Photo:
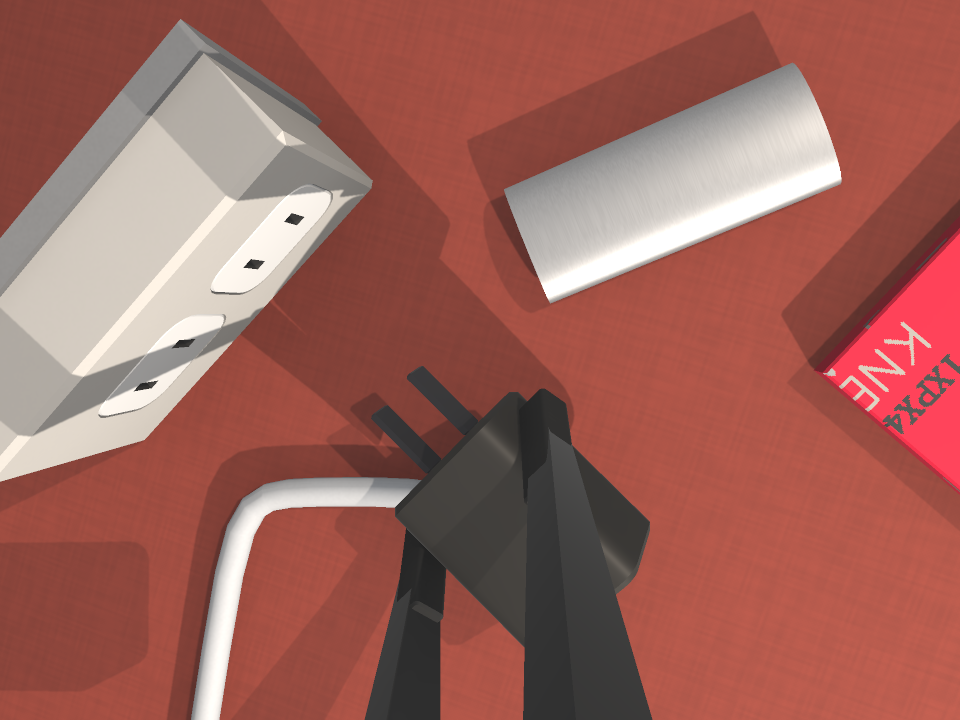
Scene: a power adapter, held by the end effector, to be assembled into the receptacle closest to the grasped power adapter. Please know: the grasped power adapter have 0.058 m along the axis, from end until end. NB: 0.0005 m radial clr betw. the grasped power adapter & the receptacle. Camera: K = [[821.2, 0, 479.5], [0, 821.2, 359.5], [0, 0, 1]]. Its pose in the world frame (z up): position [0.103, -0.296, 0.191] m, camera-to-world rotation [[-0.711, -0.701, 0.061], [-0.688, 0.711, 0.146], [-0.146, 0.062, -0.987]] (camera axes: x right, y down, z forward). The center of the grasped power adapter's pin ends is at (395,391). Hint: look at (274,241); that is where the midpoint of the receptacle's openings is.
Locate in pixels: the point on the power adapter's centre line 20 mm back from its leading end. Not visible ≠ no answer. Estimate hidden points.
(463,458)
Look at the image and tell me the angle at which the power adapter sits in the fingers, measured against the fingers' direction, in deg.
66
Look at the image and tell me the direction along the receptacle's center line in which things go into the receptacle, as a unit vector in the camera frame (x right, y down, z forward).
[-0.71, -0.70, 0.06]
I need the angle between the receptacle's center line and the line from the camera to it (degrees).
71
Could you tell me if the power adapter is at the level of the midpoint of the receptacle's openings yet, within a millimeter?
No
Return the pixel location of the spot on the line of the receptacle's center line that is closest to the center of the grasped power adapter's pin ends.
(407,374)
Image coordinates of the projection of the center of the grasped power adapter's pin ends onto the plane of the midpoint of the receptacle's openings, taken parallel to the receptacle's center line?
(266,261)
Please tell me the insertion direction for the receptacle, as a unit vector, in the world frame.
[1.00, 0.00, 0.00]
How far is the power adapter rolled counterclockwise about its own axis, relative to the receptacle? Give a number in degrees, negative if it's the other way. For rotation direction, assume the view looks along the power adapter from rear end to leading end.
15
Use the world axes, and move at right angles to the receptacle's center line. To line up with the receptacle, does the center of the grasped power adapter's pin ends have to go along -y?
Yes
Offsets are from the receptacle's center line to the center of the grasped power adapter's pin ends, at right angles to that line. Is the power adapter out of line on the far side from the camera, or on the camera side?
On the far side from the camera, 5.5 mm.
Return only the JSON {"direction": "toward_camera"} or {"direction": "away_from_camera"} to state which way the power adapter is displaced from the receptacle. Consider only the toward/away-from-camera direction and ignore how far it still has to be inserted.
{"direction": "away_from_camera"}
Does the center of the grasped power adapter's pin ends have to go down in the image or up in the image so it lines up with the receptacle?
Up
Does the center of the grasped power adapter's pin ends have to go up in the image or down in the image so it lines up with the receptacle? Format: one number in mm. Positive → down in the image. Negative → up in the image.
-4.1
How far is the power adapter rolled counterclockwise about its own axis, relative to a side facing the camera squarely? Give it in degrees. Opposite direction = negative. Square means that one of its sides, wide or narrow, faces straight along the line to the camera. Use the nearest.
29
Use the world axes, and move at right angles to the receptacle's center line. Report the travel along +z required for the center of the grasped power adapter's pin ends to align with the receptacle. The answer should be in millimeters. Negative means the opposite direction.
4.4
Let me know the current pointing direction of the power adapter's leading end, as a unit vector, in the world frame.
[1.00, 0.00, 0.00]
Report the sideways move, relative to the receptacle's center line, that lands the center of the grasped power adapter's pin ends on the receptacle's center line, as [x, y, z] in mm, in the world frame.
[0.0, -5.3, 4.4]
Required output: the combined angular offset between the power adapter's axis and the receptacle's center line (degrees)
0
